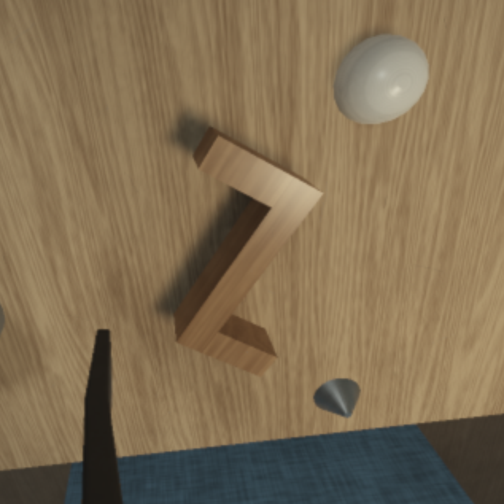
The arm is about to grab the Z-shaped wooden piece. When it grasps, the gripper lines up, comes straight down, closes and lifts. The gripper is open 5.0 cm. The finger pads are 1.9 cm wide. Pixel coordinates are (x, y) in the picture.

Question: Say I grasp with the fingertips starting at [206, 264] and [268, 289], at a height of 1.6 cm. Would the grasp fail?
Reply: No.
